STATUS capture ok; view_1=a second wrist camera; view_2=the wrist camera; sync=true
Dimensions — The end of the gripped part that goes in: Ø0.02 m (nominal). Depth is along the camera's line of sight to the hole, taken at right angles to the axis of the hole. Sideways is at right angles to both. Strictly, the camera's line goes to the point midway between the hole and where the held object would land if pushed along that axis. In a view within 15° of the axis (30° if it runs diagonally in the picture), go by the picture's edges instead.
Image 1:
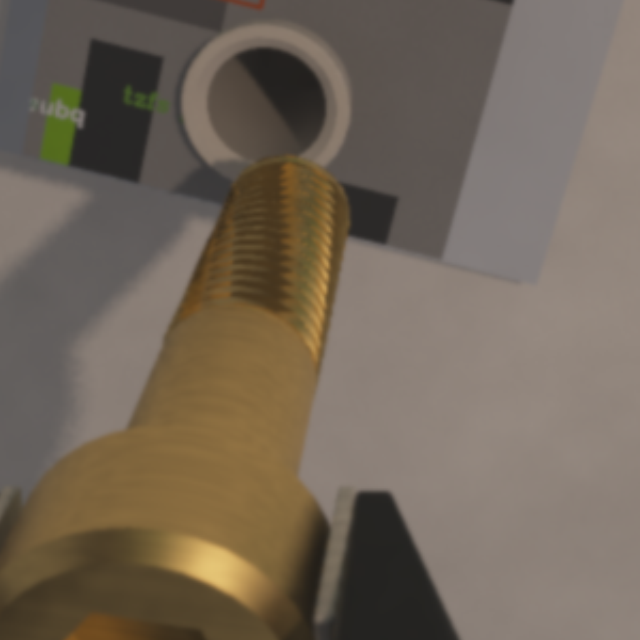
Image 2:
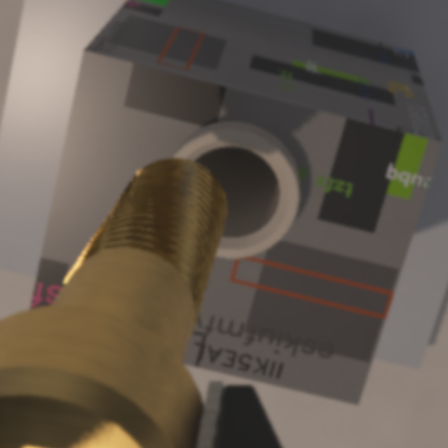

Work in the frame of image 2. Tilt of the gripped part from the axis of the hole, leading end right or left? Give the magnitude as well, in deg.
Right, 2°

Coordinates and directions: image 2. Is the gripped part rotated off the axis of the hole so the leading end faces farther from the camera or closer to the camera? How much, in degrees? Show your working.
Leading end at [176, 205]
50 mm back along its center line: [130, 305]
If it were straight, that would be at [133, 329]
The difference has a component of 21.9 px closer to the camera
At about 6.09 px/mm, that's 21.9 / 6.09 = 3.6 mm
Its rear end leans asin(3.6 / 50) = 4° that way, so its leading end points farther from the camera
So: Farther, 4°

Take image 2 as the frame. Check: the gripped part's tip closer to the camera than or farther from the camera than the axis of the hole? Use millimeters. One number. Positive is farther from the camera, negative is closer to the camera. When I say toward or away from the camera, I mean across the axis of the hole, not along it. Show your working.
Image 2: leading end at [176, 205], hole at [230, 195]
Image 1: leading end at [288, 211], hole at [265, 108]
Let g be the gap along the axis, d the offset away from image 2's camera, and s the offset to the right in image 2
s ≈ -10.0 mm
In image 2 it looks 4.0 mm out along the axis: 0.36 g + 0.93 d + 0.05 s = 4.0
In image 1 it looks 11.9 mm out along the axis: 0.28 g - 0.92 d + 0.28 s = 11.9
Solving: g = 30.1 mm, d = -6.8 mm
So: -6.8

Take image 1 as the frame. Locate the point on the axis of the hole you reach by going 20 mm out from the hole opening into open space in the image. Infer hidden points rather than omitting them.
[246, 138]

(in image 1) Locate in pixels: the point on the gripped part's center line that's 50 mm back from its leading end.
[239, 367]

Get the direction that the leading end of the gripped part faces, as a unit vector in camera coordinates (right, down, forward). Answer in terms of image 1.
[-0.01, -0.39, 0.92]

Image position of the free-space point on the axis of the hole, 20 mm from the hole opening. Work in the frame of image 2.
[222, 231]

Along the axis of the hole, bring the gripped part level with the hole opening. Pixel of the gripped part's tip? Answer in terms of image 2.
[193, 155]

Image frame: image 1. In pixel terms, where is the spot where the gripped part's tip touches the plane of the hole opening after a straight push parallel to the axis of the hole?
[310, 159]

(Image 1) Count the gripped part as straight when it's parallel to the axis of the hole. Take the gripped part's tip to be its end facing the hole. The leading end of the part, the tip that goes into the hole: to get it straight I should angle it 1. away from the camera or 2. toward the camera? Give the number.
1

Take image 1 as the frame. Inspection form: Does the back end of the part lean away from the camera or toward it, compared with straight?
The back end leans 4° away from the camera.
